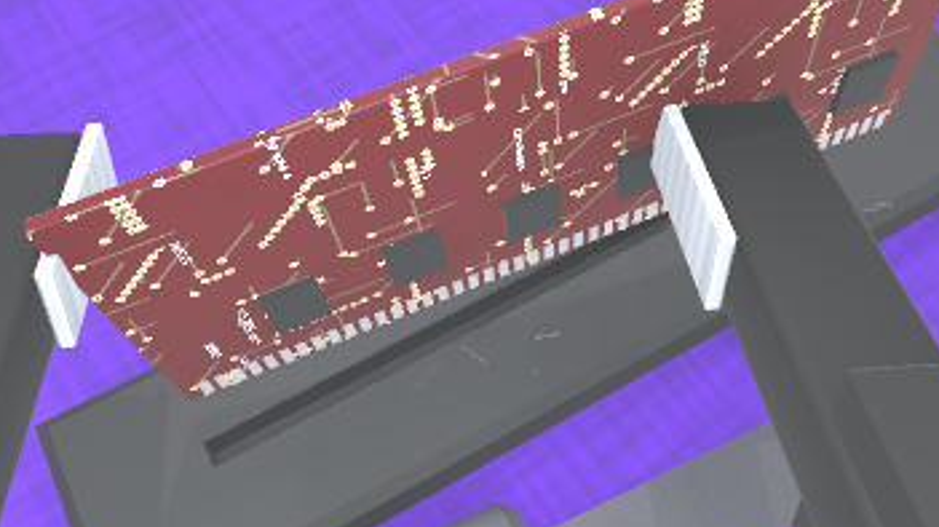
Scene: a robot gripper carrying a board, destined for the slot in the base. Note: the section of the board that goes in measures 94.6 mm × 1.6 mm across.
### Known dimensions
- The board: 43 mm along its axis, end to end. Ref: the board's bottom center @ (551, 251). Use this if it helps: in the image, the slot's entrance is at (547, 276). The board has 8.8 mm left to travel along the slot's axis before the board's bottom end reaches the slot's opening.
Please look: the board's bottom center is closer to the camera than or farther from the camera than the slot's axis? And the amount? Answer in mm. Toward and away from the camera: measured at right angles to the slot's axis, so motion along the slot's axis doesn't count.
closer, 0.6 mm

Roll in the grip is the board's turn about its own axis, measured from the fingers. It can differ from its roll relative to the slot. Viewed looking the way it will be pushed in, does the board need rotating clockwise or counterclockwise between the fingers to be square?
clockwise

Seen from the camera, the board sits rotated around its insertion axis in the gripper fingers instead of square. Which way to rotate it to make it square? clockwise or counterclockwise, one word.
clockwise

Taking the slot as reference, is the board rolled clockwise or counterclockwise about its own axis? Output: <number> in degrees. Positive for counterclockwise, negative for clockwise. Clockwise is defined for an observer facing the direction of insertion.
-7.9

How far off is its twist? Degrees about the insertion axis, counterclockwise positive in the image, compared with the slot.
-7.9

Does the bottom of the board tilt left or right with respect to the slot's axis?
right

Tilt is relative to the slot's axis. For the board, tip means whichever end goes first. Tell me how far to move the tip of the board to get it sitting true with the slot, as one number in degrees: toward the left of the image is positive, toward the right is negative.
6.4°

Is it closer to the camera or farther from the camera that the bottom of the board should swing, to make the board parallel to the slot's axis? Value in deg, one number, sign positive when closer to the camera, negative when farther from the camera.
0.0

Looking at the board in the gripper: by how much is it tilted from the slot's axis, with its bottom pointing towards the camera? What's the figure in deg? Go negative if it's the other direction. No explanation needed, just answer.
0.0
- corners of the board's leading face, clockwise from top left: (207, 382), (865, 121), (872, 130), (210, 394)
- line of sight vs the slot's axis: 24.5 deg
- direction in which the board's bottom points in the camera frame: [0.10, 0.52, 0.85]
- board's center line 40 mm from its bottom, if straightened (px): (591, 63)
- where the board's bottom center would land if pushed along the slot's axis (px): (545, 280)
